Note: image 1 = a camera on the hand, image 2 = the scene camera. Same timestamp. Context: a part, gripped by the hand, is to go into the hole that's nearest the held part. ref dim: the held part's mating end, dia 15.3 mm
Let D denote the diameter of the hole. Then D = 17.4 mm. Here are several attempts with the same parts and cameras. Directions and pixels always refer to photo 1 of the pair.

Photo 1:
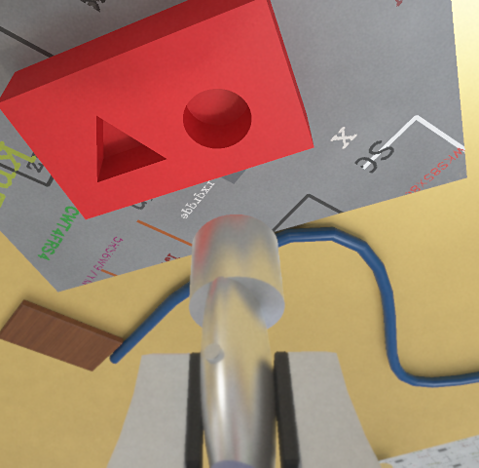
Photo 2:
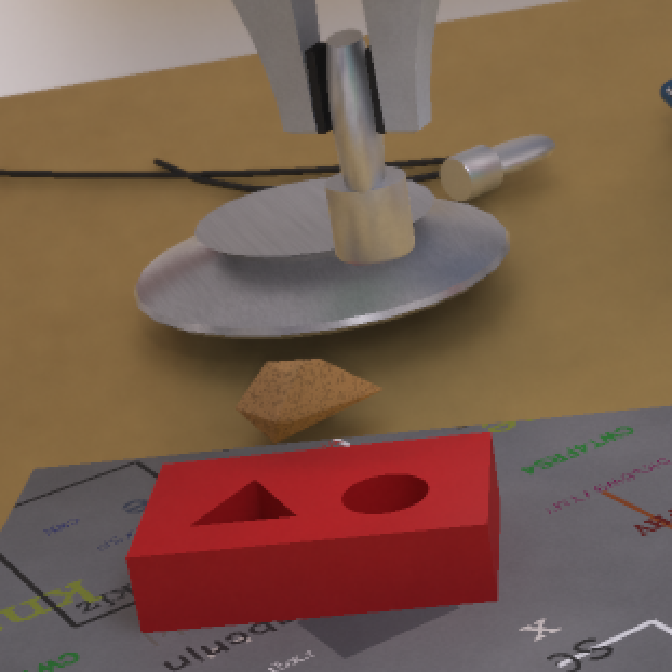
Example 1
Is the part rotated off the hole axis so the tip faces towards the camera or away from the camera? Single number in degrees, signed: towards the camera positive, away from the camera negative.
0.0
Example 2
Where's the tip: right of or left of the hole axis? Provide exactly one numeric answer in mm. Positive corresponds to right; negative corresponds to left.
3
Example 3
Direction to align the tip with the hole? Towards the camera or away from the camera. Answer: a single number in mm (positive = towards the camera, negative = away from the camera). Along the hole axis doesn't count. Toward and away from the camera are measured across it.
-5
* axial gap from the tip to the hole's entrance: 49 mm

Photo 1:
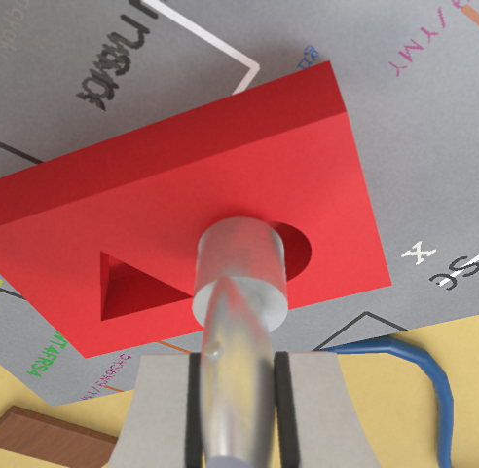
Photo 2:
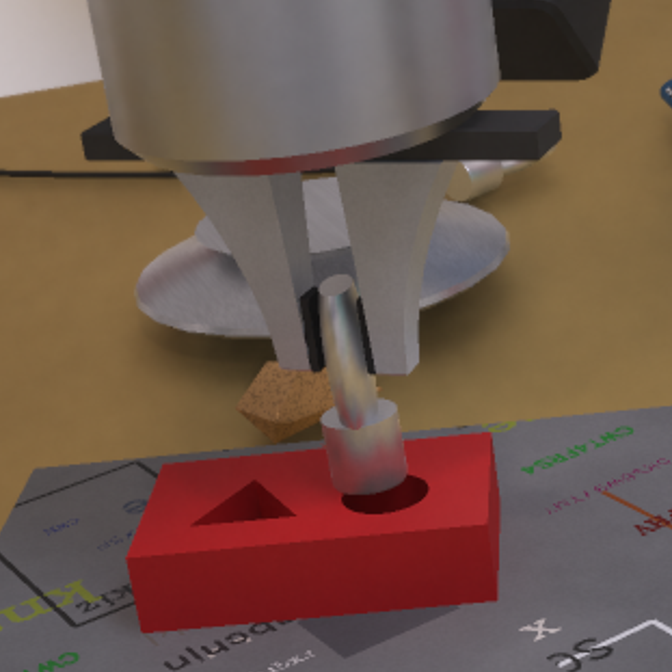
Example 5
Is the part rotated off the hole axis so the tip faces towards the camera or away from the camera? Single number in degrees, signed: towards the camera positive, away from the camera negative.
-1.7
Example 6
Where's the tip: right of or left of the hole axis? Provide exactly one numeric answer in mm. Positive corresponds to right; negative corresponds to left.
-4
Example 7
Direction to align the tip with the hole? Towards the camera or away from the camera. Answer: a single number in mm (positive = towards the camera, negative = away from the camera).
-4
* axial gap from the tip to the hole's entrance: 1 mm

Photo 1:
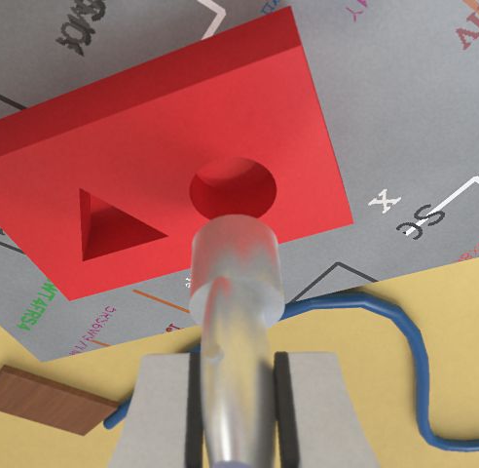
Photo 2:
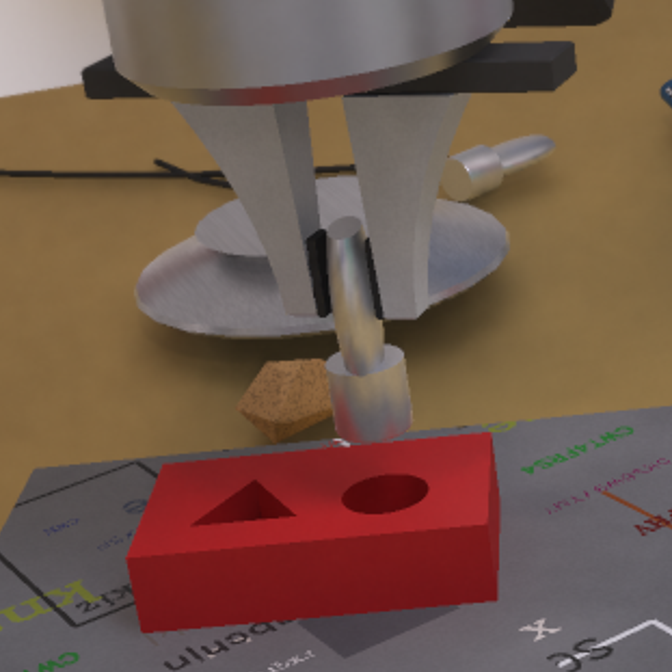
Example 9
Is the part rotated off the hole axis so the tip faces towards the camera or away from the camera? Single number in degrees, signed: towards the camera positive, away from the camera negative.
0.0
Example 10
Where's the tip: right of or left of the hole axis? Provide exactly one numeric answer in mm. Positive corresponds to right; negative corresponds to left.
0
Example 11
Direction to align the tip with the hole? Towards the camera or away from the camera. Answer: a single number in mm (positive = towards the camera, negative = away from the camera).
0
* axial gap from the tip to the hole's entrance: 15 mm
